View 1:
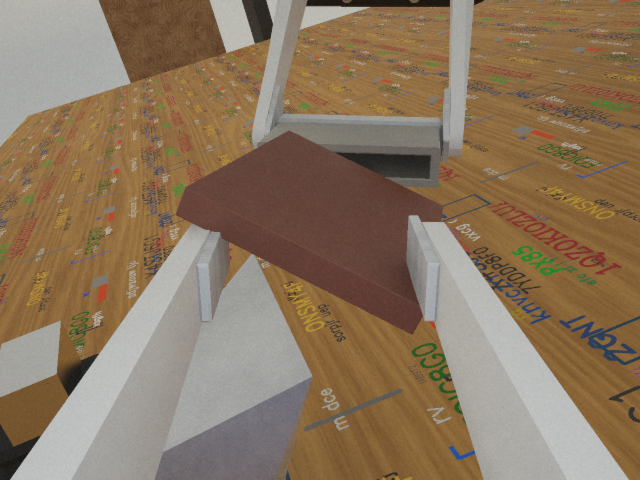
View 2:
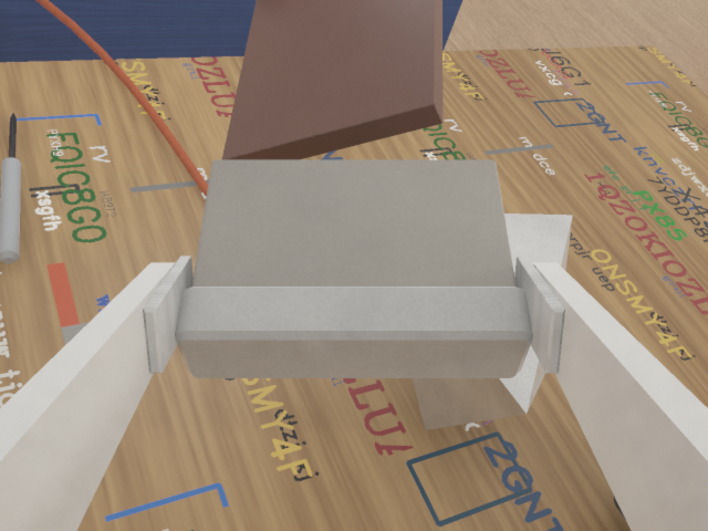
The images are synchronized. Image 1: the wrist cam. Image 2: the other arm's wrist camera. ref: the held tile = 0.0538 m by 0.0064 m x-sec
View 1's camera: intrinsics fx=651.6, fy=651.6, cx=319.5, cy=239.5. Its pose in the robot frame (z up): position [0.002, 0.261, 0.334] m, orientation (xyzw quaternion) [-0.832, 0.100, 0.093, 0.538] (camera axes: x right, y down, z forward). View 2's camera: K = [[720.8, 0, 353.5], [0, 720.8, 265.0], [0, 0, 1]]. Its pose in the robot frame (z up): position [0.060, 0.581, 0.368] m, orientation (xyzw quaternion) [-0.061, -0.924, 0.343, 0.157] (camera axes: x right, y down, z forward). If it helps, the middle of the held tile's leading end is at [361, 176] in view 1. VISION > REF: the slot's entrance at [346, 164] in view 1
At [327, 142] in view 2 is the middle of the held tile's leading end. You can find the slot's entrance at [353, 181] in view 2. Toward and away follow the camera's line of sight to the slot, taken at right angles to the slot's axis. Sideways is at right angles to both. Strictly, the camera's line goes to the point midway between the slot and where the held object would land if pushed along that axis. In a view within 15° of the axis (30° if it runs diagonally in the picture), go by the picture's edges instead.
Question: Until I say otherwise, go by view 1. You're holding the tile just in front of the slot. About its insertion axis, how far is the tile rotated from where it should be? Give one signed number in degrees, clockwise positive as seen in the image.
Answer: +23°
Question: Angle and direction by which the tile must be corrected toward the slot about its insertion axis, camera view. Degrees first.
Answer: 23° counterclockwise
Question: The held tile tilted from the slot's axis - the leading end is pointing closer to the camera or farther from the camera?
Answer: farther
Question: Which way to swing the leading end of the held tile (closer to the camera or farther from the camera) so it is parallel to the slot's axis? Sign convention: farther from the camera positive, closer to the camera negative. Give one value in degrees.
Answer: -2
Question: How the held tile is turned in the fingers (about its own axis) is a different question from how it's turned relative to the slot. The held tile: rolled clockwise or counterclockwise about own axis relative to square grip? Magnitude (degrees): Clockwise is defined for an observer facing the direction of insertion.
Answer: 24 degrees clockwise
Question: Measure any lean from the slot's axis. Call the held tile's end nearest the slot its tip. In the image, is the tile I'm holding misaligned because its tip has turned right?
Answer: Yes
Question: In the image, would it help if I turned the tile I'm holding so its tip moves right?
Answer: No
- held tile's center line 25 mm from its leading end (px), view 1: [347, 195]
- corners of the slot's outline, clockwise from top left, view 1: [265, 150], [431, 156], [429, 179], [266, 172]
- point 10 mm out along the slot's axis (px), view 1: [343, 172]
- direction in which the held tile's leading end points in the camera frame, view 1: [0.22, -0.30, 0.93]
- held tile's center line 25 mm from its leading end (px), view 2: [335, 68]
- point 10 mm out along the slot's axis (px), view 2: [353, 149]
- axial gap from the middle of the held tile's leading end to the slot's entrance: 12.7 mm
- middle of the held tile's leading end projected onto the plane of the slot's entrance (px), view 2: [326, 182]
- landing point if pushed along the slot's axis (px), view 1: [365, 166]
